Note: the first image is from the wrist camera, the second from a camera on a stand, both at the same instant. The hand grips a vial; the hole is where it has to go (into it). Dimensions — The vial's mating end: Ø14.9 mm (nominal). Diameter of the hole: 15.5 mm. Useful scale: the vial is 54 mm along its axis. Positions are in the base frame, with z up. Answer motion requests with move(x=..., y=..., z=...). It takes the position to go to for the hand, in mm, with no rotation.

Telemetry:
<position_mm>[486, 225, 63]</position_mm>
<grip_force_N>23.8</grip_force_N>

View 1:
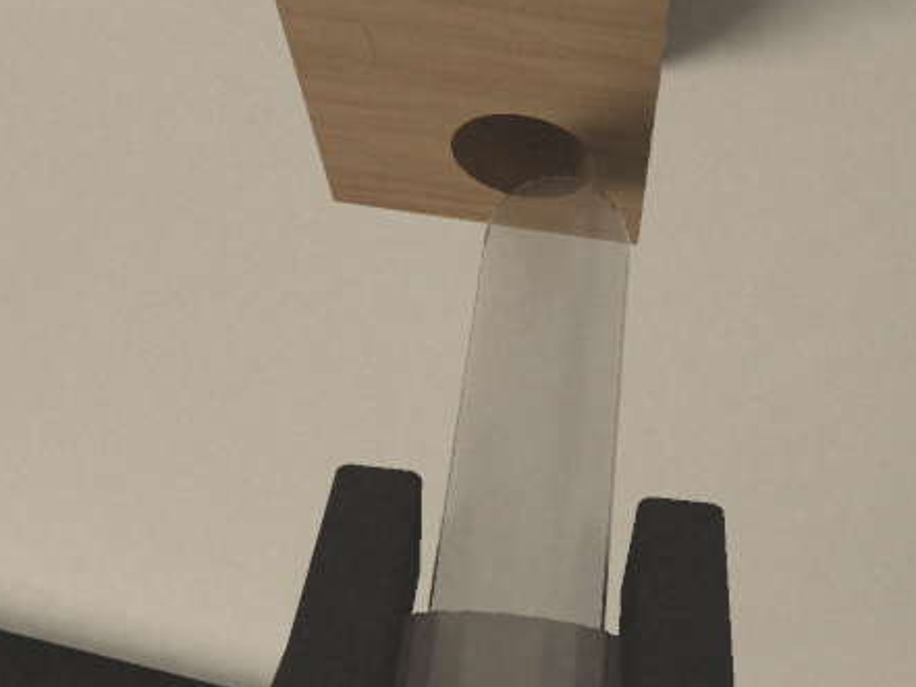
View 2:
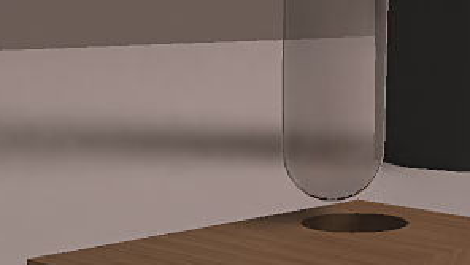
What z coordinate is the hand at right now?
63 mm

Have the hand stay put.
move(x=486, y=225, z=63)
